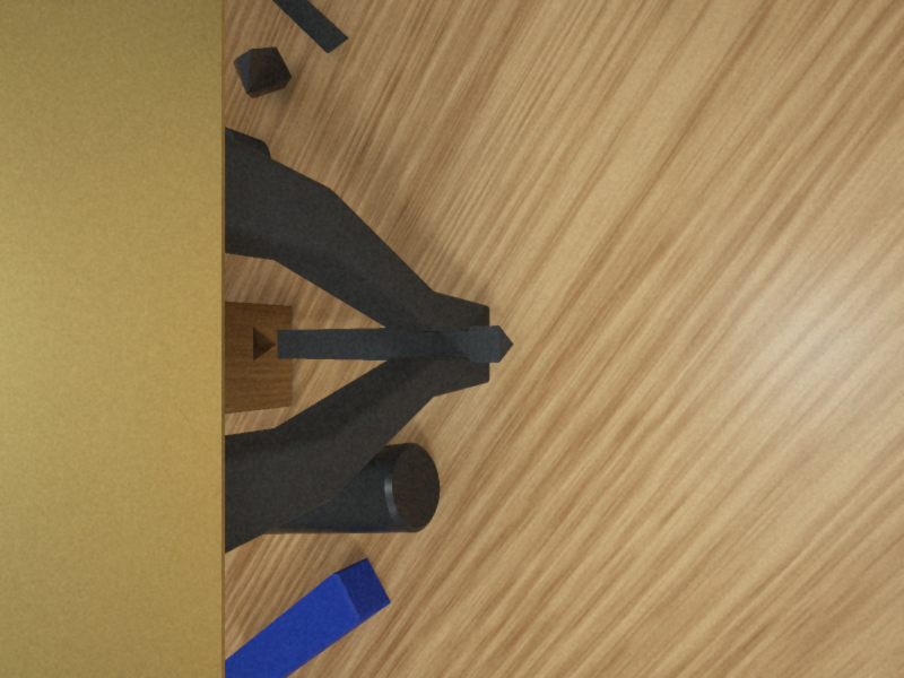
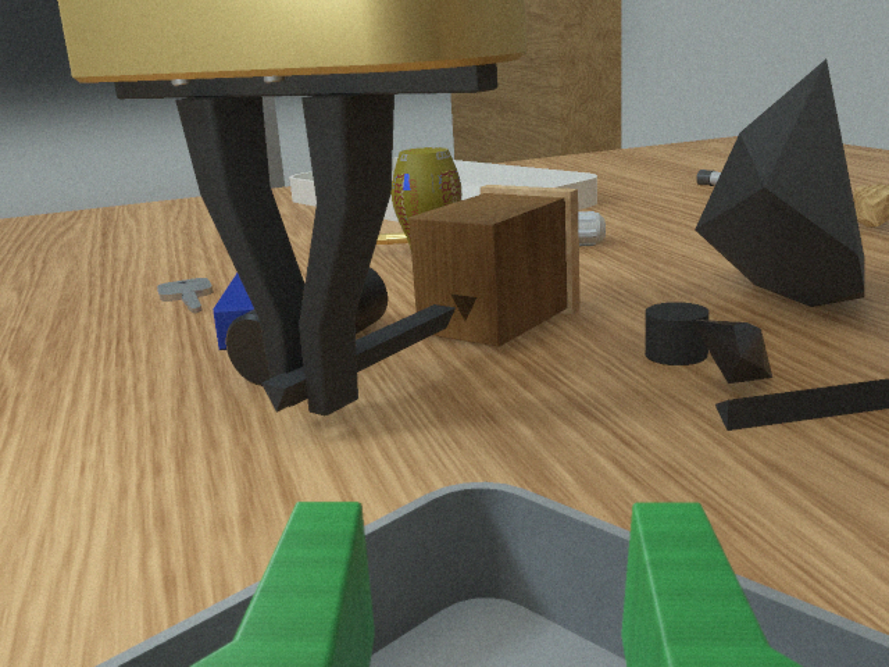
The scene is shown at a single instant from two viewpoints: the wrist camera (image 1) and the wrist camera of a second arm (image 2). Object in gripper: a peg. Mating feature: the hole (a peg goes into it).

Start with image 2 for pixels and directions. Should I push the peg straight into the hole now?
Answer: Yes. It's lined up and straight, so slide it straight in.
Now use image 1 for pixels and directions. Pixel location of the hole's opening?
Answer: [261, 344]
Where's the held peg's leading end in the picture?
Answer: [283, 344]
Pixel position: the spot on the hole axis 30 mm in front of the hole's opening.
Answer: [325, 344]
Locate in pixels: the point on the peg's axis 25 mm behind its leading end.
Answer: [339, 344]
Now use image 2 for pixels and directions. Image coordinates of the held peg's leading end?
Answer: [445, 313]
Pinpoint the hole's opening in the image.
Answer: [464, 304]
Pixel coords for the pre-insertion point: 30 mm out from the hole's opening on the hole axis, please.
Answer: [412, 329]
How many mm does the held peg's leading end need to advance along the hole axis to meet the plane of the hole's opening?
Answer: 11.2 mm
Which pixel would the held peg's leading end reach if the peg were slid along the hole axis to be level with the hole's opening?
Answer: [464, 304]
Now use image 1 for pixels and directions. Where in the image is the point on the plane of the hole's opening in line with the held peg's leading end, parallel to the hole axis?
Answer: [261, 344]
